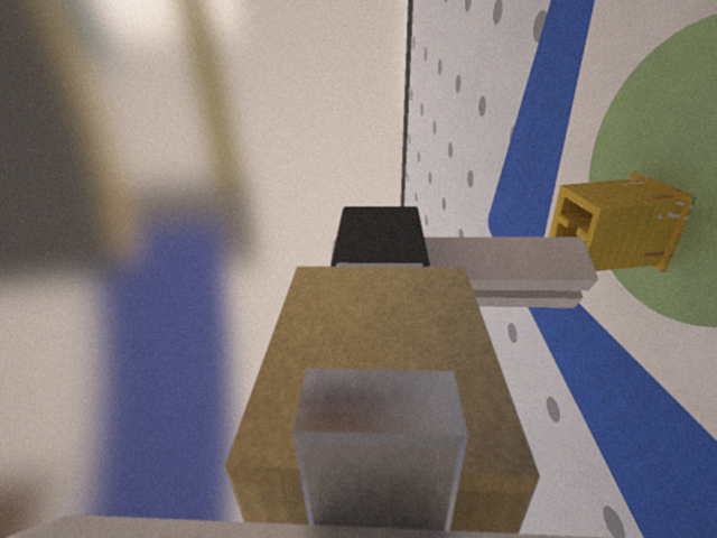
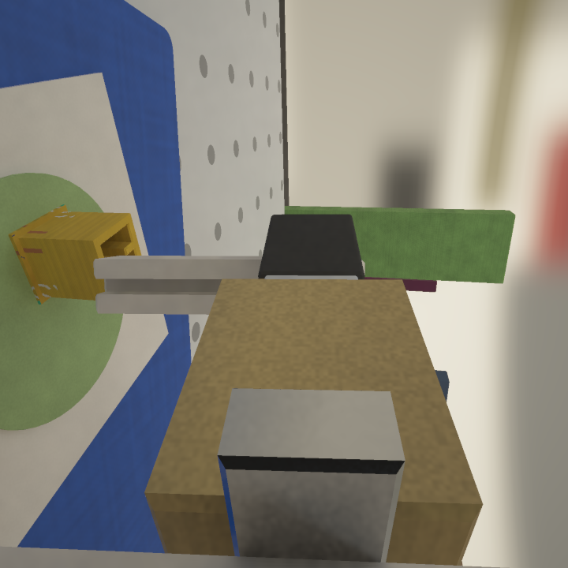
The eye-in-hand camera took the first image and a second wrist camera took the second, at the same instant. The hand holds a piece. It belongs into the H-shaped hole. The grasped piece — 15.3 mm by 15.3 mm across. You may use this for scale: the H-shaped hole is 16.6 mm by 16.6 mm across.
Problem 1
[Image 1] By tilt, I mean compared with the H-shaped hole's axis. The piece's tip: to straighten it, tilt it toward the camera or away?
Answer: Away, by 6°.
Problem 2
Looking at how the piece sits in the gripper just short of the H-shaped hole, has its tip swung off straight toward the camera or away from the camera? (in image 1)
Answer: Its tip has swung 6° toward the camera.
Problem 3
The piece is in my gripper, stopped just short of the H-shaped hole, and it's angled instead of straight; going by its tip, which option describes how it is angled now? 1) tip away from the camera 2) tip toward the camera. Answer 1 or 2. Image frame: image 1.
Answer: 2
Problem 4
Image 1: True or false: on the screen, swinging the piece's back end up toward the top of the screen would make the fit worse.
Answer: True
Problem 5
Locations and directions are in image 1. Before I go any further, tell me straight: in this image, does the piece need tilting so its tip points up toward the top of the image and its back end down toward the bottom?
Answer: Yes
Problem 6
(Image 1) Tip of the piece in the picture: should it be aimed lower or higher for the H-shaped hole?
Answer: higher
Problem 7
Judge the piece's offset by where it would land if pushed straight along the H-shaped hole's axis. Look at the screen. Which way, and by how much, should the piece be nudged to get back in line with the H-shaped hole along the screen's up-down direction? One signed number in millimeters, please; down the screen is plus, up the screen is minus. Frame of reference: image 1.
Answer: -15 mm
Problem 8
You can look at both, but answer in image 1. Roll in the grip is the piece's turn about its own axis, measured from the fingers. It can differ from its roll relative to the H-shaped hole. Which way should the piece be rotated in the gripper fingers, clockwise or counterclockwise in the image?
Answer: Counterclockwise
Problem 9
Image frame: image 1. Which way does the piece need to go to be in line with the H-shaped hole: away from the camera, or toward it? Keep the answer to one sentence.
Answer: It needs to go away from the camera.
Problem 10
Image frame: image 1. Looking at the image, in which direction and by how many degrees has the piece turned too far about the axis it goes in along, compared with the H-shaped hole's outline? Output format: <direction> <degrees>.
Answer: clockwise 24
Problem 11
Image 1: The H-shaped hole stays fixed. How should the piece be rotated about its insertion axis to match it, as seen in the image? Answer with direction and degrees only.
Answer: counterclockwise 24 degrees
